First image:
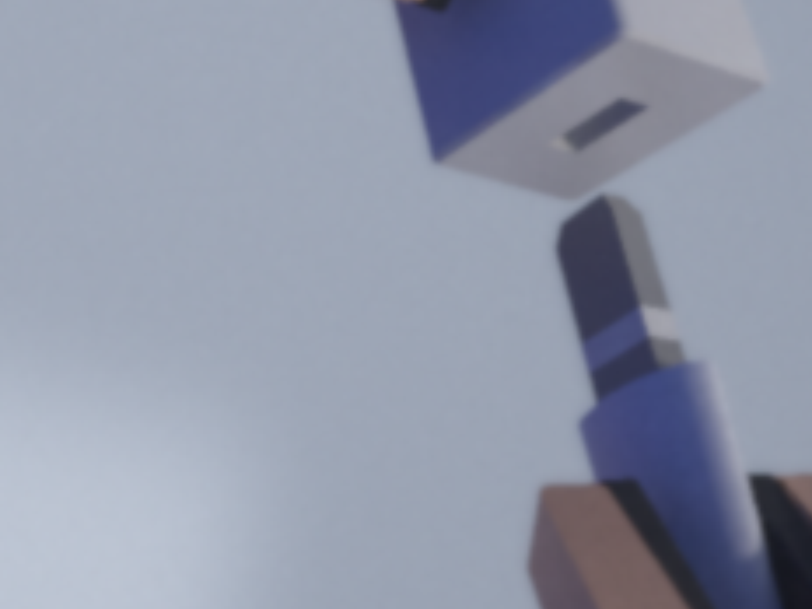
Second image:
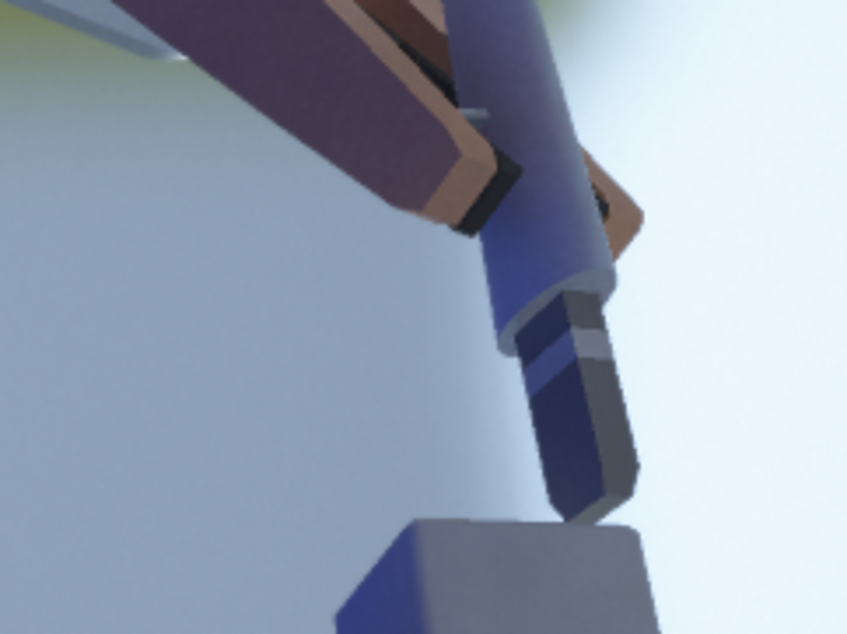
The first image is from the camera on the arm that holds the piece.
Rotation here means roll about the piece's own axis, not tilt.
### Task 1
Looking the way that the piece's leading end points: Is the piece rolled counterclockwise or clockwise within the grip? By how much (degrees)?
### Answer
clockwise, 21.3 degrees
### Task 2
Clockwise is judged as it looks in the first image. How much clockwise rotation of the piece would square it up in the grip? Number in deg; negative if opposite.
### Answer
-21.3
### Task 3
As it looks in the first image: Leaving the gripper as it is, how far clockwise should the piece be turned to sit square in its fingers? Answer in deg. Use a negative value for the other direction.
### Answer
-21.3
